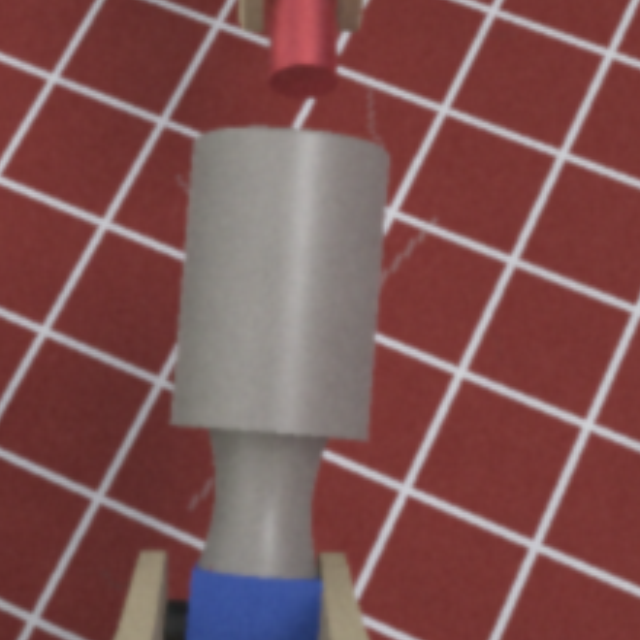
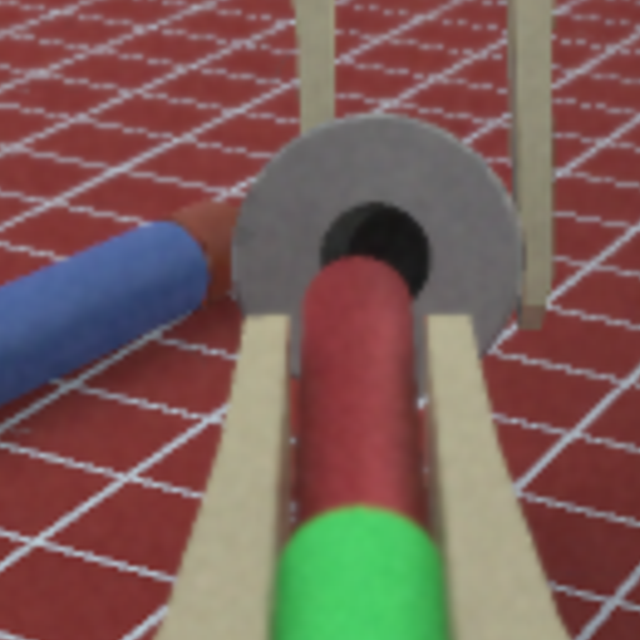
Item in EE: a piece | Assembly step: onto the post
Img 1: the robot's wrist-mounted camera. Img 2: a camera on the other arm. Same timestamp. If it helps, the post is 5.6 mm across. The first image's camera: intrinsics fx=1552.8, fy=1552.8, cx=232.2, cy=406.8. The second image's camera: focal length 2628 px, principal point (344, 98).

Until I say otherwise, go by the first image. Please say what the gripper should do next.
Tilt the piece's back end 5° to the right and 18° nearer to the camera, pivoting on its leading end. Shift the piece 1.0 mm to the right and 0.6 mm further from the camera. Then slide it straight on.
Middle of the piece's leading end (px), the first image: (291, 147)
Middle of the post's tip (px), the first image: (303, 82)
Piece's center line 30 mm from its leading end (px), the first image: (261, 522)
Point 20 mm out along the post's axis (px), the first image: (305, 309)
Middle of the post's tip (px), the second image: (357, 308)
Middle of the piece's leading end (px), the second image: (375, 258)
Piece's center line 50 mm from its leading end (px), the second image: (422, 254)
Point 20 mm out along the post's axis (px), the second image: (356, 195)
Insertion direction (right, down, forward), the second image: [0.00, 0.25, -0.97]
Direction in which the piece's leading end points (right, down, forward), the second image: [-0.08, -0.05, -1.00]
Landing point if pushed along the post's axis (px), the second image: (376, 297)
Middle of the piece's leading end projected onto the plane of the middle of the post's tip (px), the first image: (291, 78)
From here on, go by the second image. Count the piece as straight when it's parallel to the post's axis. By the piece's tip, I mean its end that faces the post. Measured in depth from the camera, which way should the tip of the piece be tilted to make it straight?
Away from the camera
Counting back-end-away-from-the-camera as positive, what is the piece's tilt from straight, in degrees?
18 degrees
